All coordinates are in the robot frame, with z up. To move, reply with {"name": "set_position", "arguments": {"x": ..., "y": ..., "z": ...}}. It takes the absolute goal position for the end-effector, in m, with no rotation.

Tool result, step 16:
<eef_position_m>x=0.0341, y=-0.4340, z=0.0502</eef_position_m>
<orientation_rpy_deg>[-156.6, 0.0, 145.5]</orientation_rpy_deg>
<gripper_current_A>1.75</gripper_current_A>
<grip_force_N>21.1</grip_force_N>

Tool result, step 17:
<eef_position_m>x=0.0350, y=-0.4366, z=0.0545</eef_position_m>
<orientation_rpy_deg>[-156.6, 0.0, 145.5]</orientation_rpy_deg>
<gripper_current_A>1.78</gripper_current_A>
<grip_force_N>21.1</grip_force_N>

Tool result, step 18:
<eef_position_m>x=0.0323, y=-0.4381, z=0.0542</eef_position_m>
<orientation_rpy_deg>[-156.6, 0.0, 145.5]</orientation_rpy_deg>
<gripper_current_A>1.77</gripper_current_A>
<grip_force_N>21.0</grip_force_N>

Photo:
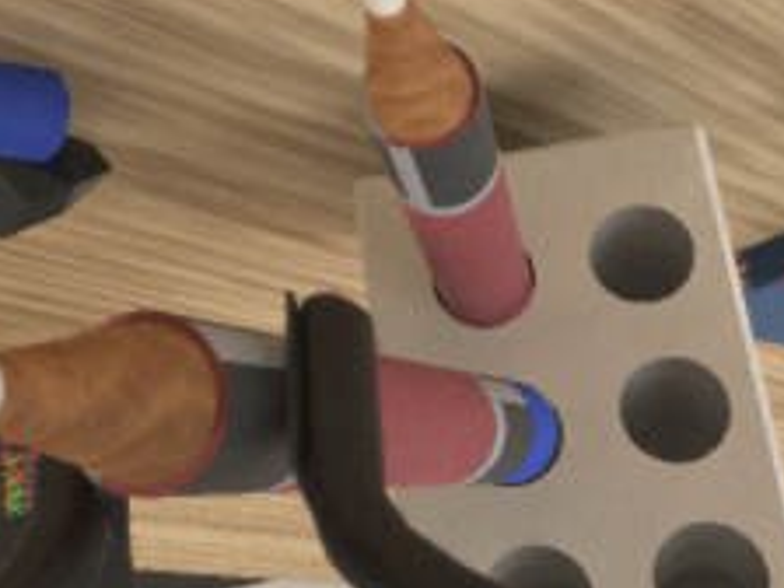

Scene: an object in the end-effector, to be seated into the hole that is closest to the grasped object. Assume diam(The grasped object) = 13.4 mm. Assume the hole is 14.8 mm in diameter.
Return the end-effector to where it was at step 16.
{"name": "set_position", "arguments": {"x": 0.0341, "y": -0.4340, "z": 0.0502}}
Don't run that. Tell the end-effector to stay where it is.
{"name": "set_position", "arguments": {"x": 0.0323, "y": -0.4381, "z": 0.0542}}
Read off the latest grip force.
21.0 N
